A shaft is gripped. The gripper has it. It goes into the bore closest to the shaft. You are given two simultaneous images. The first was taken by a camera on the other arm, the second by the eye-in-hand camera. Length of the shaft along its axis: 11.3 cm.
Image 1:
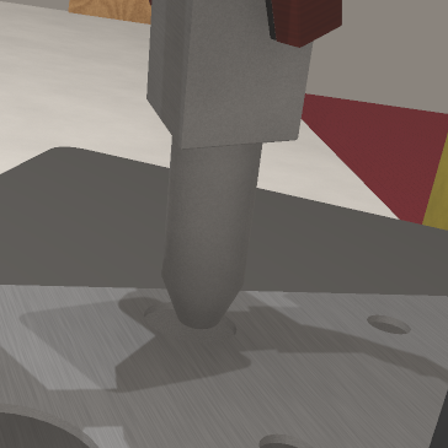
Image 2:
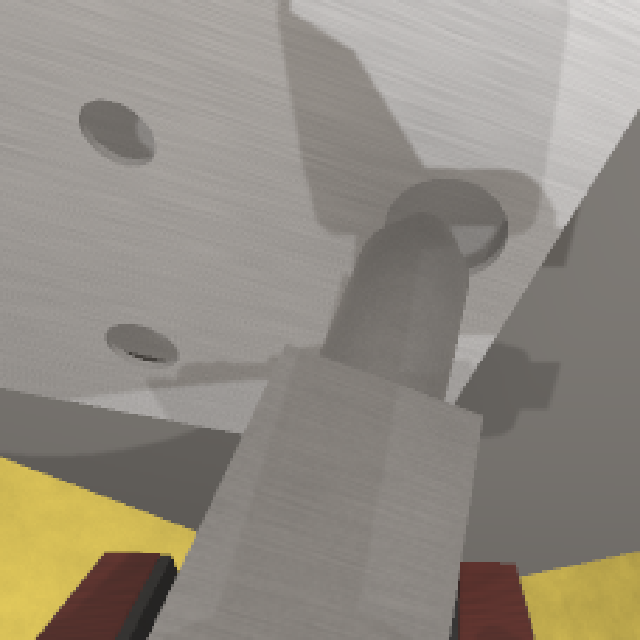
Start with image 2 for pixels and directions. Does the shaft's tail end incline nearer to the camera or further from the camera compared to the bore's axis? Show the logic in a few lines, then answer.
If it were straight, the shaft would be seen about 42° from end-on
It's seen about 31° from end-on
Its tail end leans 42 - 31 = 11° nearer to the camera, so its tip points further from the camera
=> Nearer

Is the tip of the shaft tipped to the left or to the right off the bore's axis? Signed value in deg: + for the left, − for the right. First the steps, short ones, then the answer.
Tip at [424, 240]
50 mm back along its center line: [378, 391]
If it were straight, that would be at [413, 430]
The difference has a component of 34.4 px to the left
At about 5.54 px/mm, that's 34.4 / 5.54 = 6.2 mm
Its tail end leans asin(6.2 / 50) = 7° that way, so its tip points to the right
=> -7

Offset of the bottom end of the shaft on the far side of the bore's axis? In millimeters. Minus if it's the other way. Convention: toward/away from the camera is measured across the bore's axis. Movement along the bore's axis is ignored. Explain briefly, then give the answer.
Image 2: tip at [424, 240], bore at [446, 233]
Image 1: tip at [198, 316], bore at [190, 321]
Let g be the gap along the axis, d the offset away from image 2's camera, and s the offset to the right in image 2
s ≈ -4.9 mm
In image 2 it looks 1.7 mm out along the axis: 0.66 g + 0.75 d + 0.02 s = 1.7
In image 1 it looks 2.1 mm out along the axis: 0.92 g + 0.26 d + 0.31 s = 2.1
Solving: g = 4.3 mm, d = -1.4 mm
=> -1.4
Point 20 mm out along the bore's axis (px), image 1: [202, 260]
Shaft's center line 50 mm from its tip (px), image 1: [214, 163]
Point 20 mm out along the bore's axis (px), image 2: [443, 299]
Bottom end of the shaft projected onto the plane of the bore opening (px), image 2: [425, 226]
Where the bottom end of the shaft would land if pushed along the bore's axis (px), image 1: [196, 329]

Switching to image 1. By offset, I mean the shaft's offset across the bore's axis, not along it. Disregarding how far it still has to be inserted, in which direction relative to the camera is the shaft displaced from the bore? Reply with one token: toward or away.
toward

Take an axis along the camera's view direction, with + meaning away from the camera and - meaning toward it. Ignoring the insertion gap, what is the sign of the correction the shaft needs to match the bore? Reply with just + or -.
+
